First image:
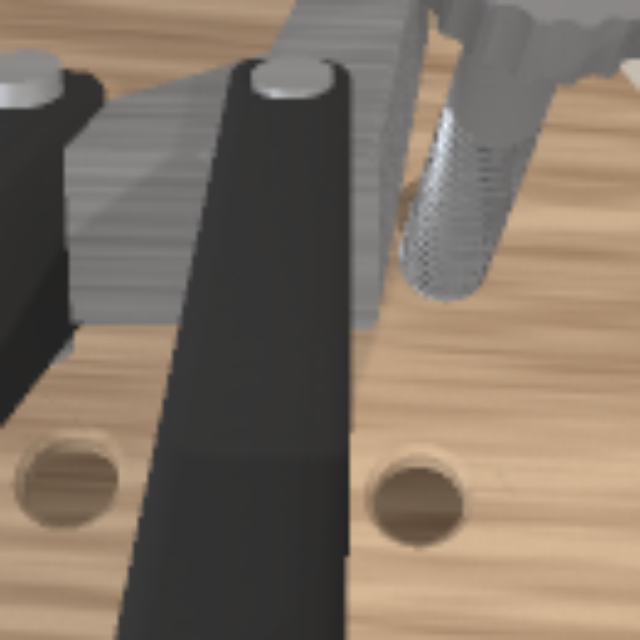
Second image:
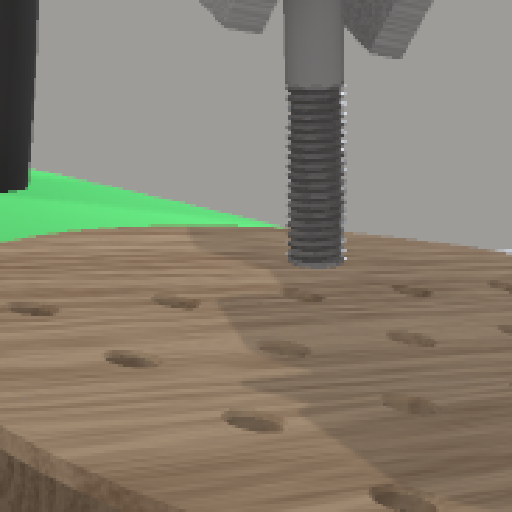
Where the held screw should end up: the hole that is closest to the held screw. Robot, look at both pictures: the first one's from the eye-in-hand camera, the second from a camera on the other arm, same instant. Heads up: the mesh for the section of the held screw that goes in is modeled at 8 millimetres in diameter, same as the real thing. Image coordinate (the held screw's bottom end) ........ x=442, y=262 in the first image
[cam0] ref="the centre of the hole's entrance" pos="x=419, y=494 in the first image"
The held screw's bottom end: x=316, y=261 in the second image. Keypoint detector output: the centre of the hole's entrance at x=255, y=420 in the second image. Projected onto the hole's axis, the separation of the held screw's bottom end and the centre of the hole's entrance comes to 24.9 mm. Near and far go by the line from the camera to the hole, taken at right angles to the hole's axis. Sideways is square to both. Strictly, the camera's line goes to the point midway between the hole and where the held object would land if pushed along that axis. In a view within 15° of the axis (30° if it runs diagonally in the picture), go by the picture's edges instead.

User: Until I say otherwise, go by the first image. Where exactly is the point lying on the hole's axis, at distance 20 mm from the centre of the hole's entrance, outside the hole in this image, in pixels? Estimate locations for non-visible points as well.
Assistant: x=429, y=380
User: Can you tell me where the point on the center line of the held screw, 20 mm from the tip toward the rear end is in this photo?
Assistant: x=487, y=130
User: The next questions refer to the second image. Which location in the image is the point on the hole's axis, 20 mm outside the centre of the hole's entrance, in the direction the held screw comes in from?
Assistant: x=274, y=282
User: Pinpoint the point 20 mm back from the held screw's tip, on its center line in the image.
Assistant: x=315, y=110
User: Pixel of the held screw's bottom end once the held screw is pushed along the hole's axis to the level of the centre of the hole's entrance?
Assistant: x=290, y=440
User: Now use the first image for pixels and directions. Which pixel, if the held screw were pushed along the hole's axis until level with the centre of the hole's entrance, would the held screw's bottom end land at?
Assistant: x=429, y=410
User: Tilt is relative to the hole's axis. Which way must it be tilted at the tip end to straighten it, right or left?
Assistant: right
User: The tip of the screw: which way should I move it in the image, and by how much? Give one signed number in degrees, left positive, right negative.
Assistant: -8°
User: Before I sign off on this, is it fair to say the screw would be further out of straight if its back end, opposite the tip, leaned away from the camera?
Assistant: No
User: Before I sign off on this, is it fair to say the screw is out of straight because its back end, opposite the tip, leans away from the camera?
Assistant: No
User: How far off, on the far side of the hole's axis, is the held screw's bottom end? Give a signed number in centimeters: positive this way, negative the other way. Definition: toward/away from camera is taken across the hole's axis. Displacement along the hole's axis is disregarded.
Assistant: 0.84
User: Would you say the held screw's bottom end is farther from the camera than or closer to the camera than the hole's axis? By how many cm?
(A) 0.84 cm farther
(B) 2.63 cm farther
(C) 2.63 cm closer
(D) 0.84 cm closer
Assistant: A
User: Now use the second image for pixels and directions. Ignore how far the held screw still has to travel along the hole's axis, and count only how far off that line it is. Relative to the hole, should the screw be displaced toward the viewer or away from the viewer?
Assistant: Away from the viewer
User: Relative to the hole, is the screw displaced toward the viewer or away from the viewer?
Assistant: Toward the viewer
